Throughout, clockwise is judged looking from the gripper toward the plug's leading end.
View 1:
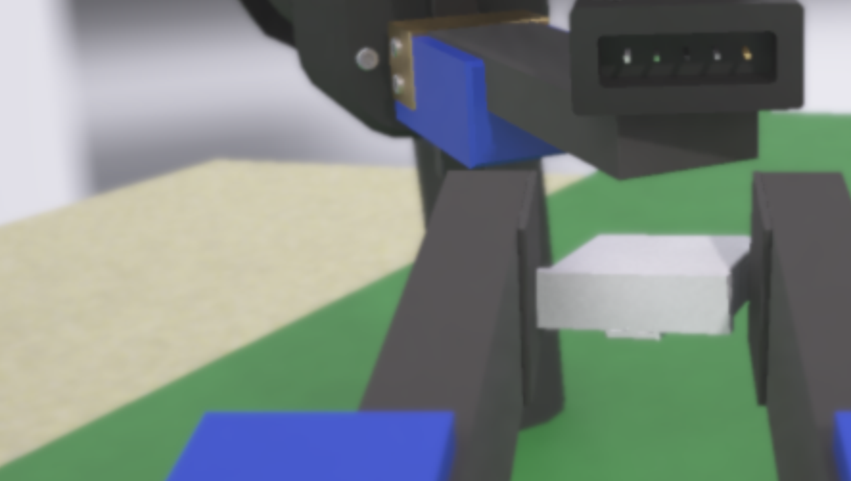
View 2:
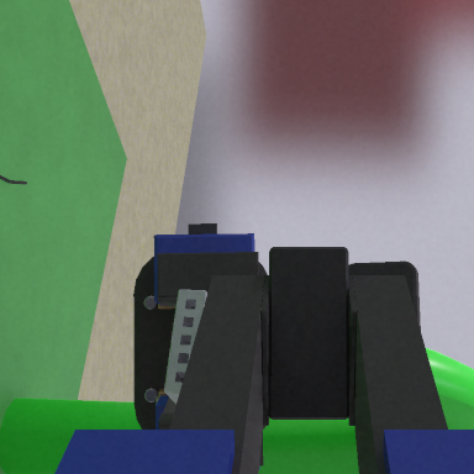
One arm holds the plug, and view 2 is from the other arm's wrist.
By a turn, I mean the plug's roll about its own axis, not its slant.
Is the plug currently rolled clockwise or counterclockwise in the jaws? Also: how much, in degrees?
4° counterclockwise
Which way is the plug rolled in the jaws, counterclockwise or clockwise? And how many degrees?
4° counterclockwise
